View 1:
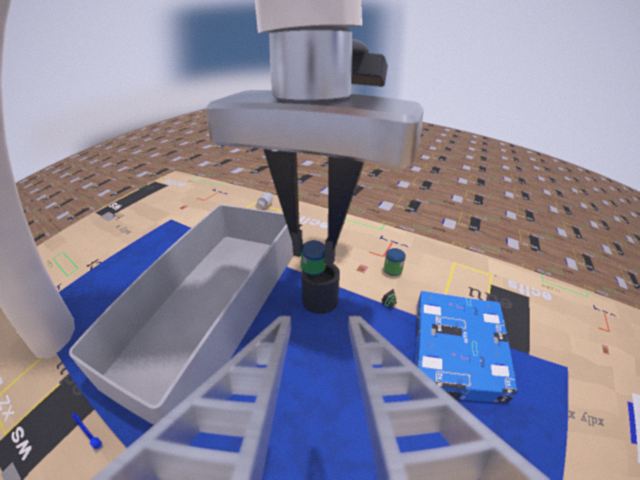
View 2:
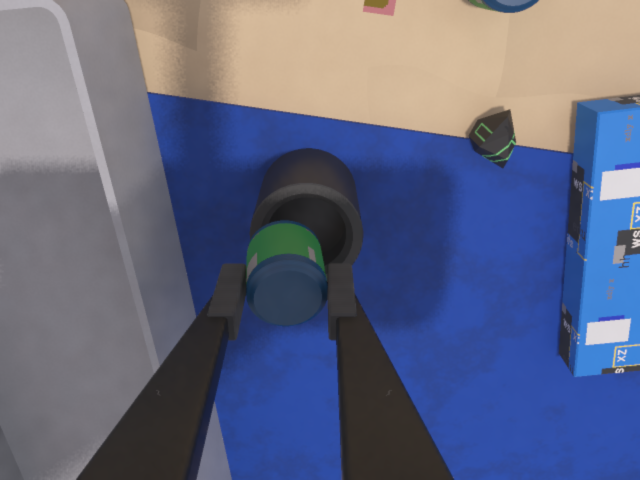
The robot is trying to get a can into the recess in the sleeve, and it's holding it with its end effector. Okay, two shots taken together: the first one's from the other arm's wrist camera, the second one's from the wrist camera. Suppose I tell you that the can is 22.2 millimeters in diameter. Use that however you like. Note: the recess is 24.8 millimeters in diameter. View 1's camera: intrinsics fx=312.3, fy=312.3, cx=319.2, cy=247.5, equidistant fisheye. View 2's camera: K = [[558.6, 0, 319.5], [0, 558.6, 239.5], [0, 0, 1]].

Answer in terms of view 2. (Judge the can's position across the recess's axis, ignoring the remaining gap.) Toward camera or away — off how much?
3 mm away from the camera.
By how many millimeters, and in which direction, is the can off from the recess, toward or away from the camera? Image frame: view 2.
3 mm away from the camera
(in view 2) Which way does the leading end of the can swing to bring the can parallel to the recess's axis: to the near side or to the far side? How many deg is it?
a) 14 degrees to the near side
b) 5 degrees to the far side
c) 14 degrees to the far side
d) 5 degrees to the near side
b
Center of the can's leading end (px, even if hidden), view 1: (312, 267)
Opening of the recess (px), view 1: (320, 271)
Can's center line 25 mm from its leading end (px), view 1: (314, 247)
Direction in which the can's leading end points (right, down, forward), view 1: [-0.07, 0.74, 0.67]
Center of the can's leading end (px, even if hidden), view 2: (283, 249)
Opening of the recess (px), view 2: (306, 237)
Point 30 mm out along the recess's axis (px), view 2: (304, 285)
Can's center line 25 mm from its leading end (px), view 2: (287, 298)
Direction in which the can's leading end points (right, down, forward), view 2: [-0.10, -0.51, 0.85]
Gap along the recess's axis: 0.004 m
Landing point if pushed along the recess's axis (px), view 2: (284, 243)
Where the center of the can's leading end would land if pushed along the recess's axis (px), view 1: (312, 271)
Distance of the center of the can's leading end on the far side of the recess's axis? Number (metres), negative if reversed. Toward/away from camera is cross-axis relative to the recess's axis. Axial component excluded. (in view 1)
+0.001
